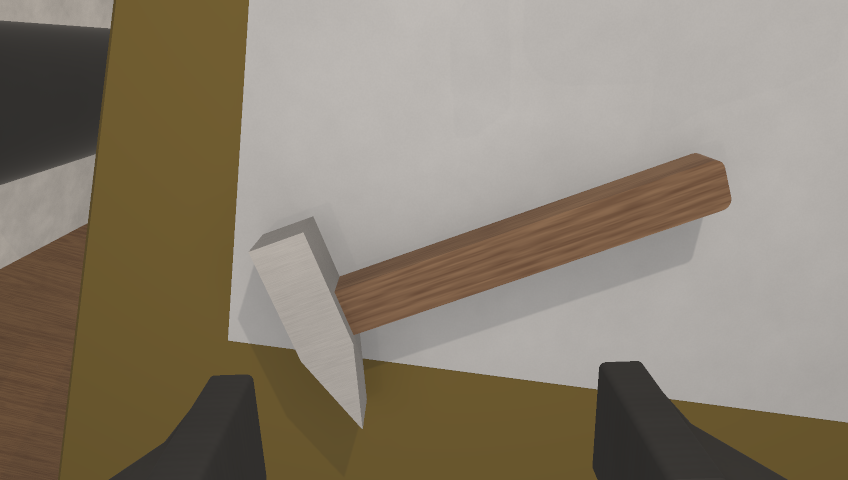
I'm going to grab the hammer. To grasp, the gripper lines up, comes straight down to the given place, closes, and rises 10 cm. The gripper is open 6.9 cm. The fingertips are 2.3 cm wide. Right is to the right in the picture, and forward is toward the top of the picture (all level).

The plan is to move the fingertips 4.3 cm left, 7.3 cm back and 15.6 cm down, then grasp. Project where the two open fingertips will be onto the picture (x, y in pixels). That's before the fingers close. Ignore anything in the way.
[264, 364] and [403, 359]

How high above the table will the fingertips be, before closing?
1.1 cm

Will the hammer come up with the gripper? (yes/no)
yes
